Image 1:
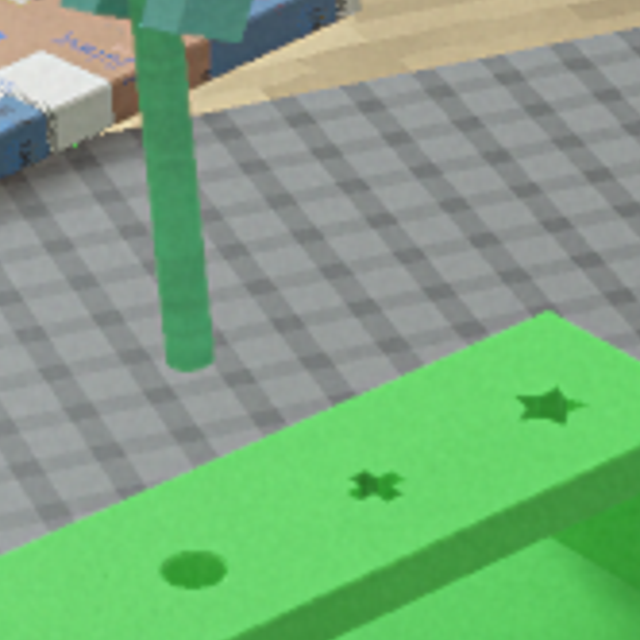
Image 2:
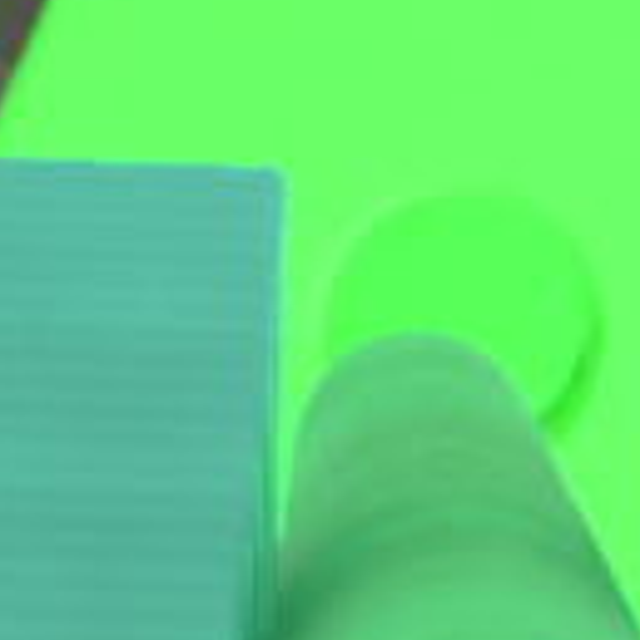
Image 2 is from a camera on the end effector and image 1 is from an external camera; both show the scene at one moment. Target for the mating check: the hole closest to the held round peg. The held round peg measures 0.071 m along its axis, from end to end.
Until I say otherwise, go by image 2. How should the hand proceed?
Tilt the held round peg's back end 2.2° down in the image, pivoting on its tip. Move the held round peg 0.7 mm right. Then guide it straight in.

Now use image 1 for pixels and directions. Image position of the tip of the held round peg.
(190, 359)

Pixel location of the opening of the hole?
(194, 569)

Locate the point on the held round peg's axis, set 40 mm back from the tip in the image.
(162, 78)

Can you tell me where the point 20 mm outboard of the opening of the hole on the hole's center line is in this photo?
(188, 435)

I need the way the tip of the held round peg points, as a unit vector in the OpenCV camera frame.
[0.09, 0.87, 0.48]

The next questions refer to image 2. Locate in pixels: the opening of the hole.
(455, 332)

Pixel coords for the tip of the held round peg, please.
(414, 457)

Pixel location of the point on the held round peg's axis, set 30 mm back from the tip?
(435, 577)

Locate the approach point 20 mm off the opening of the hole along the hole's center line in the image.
(448, 402)

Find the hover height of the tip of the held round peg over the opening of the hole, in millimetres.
31.3 mm

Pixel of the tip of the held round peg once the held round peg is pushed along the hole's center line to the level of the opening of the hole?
(431, 338)

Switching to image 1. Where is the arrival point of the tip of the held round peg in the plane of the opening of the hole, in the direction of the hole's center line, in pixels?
(200, 569)
